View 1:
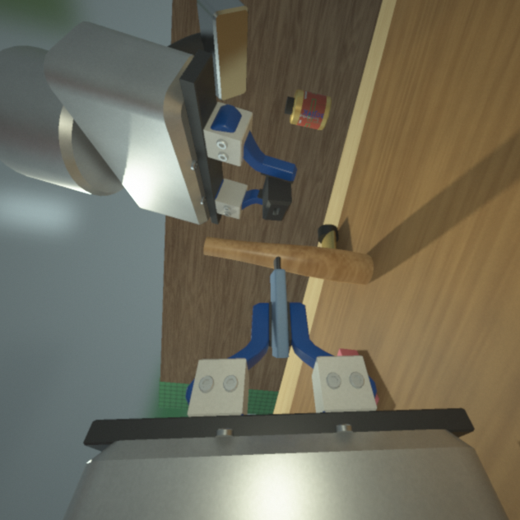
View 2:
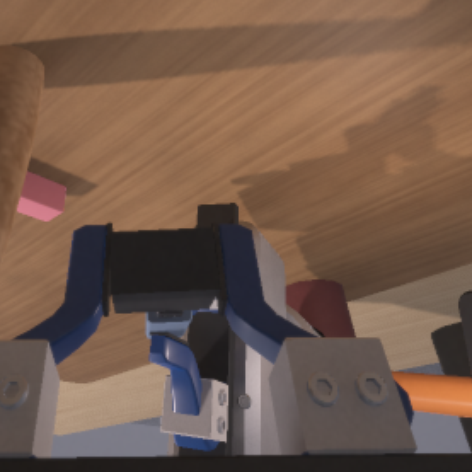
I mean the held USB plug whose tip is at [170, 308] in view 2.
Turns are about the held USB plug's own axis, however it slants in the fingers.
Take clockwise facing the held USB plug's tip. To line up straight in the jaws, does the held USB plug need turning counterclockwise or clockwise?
clockwise
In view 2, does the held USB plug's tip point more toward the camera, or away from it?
toward
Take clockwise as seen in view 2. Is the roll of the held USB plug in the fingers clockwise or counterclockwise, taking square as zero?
counterclockwise
